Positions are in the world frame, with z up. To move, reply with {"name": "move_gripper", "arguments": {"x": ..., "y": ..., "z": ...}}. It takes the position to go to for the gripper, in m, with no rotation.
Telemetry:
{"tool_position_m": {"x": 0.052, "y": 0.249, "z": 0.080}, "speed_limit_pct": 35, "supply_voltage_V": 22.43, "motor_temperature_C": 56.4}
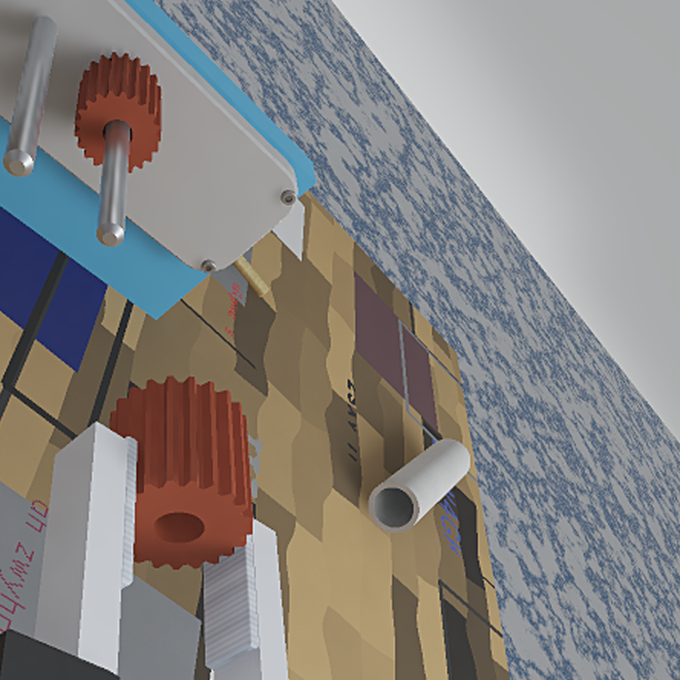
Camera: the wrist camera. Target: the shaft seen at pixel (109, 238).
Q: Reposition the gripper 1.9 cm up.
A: {"name": "move_gripper", "arguments": {"x": 0.052, "y": 0.249, "z": 0.099}}

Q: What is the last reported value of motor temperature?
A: 56.4 C
